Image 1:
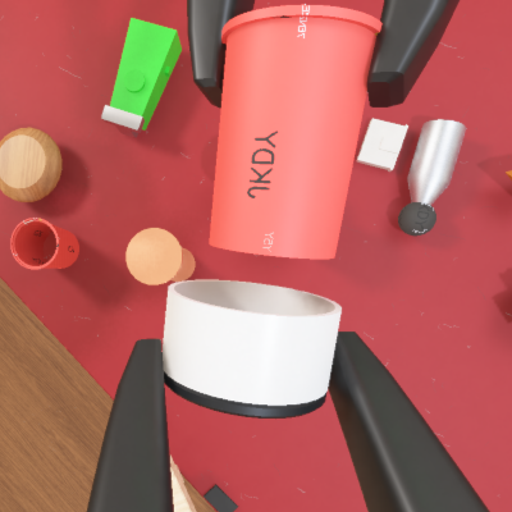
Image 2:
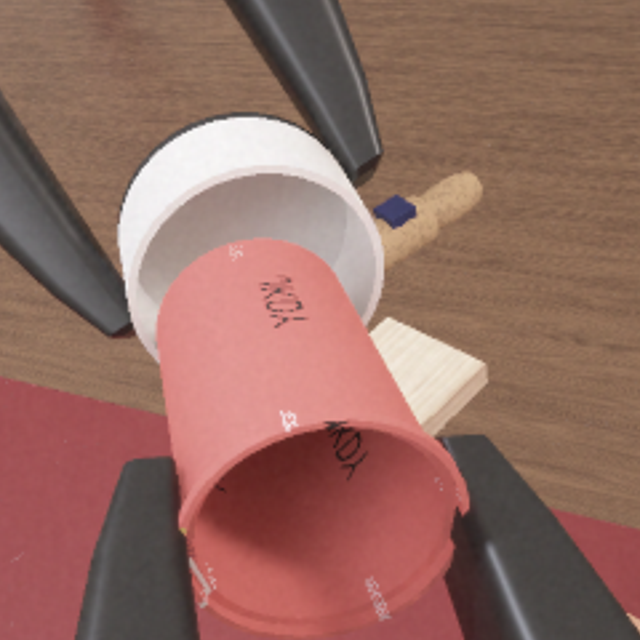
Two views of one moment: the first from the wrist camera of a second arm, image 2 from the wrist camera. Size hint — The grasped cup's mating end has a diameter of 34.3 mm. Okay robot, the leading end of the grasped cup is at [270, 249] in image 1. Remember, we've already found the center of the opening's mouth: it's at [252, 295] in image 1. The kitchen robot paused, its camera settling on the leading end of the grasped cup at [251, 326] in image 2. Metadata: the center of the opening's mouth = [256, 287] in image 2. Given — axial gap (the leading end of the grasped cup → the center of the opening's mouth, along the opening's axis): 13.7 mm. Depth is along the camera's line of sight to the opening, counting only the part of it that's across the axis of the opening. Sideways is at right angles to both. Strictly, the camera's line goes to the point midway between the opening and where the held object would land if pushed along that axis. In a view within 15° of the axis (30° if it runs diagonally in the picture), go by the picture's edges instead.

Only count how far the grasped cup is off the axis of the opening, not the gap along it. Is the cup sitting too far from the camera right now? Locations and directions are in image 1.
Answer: No
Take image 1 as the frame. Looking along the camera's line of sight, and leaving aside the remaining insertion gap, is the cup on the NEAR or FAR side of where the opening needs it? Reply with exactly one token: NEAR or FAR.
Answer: NEAR
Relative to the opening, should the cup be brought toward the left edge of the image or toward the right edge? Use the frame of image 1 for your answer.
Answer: It should be brought toward the left edge.
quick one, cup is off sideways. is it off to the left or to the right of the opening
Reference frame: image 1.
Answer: to the right
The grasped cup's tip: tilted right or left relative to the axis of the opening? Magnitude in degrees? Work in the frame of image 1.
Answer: 0 degrees
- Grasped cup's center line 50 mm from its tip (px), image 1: [297, 56]
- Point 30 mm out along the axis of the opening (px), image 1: [266, 189]
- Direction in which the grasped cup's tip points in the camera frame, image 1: [-0.08, 0.97, 0.22]
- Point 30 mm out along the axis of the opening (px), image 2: [289, 375]
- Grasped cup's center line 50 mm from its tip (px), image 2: [314, 513]
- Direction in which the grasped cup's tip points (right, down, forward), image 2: [-0.09, -0.58, 0.81]
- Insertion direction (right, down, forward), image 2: [-0.09, -0.58, 0.81]
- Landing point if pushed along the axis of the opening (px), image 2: [239, 288]
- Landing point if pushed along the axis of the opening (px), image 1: [263, 297]
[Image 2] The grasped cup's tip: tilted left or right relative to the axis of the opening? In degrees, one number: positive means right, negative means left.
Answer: 0
